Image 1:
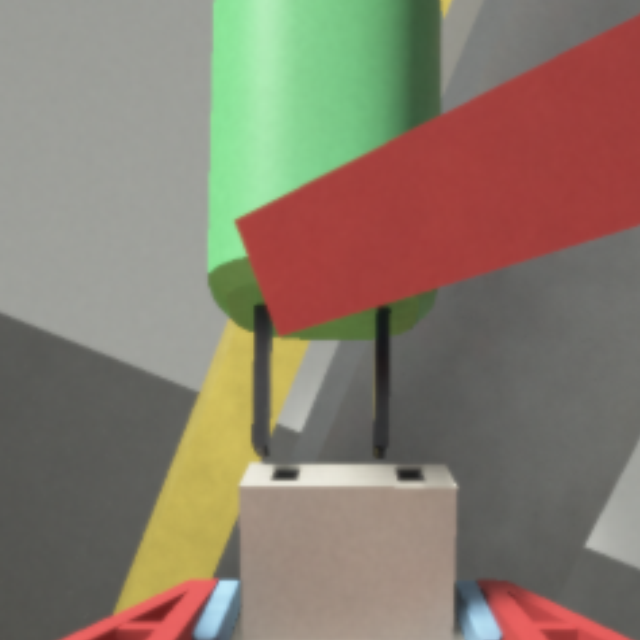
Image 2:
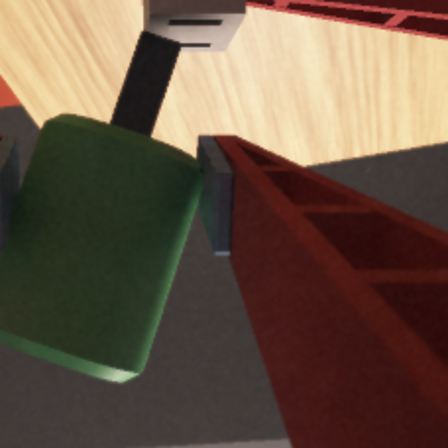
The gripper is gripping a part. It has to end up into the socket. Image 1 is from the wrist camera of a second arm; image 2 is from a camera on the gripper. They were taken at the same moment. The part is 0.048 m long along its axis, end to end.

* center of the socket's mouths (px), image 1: x=347, y=474
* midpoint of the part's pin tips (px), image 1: x=320, y=453
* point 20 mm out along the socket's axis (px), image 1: x=348, y=271
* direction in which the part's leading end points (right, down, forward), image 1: [-0.02, 1.00, -0.04]
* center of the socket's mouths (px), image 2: x=190, y=34
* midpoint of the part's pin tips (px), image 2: x=159, y=48
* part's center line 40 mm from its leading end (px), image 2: x=73, y=299
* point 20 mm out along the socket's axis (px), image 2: x=192, y=167
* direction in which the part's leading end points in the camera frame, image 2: [0.32, -0.94, 0.13]
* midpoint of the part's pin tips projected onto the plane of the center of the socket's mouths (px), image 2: x=159, y=39
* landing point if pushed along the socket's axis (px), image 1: x=320, y=467
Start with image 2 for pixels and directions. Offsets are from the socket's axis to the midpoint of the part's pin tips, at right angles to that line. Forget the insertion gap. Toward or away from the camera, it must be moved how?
Toward the camera
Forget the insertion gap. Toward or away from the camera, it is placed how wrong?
Too far away from the camera
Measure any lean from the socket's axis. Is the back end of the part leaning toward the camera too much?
Yes
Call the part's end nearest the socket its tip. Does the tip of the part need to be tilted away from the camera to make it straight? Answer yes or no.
no
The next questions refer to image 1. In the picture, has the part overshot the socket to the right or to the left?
It has overshot to the left.
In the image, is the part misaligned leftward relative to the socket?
Yes
